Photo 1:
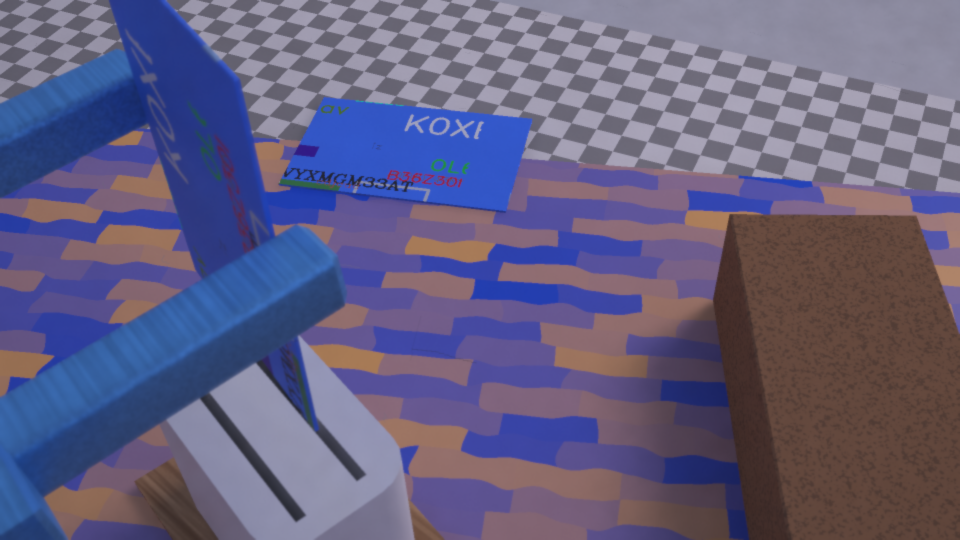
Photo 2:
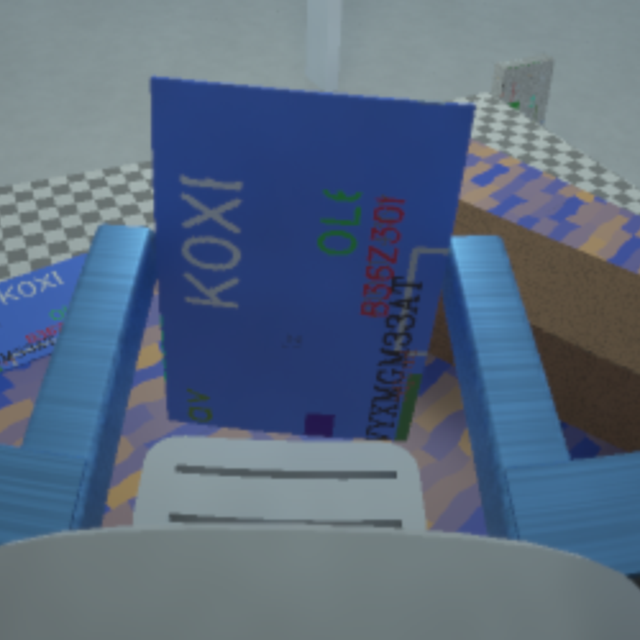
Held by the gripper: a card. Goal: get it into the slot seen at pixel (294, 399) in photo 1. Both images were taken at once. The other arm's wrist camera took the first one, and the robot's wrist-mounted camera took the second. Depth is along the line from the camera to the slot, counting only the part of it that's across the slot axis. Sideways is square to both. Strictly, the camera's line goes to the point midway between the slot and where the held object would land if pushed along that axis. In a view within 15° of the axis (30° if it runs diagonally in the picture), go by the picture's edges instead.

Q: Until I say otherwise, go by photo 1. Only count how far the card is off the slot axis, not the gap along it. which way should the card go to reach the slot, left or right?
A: right

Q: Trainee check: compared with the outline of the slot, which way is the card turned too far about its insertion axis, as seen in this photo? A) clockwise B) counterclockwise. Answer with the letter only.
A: A

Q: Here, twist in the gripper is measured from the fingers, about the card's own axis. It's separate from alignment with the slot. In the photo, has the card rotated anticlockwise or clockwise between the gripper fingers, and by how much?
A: It has rotated 3° clockwise between the fingers.

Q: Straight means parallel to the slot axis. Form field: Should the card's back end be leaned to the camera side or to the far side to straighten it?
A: The back end should be leaned 2° to the far side.

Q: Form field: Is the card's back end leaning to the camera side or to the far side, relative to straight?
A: The back end leans 2° to the camera side.

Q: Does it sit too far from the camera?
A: No.

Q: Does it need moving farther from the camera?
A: Yes.
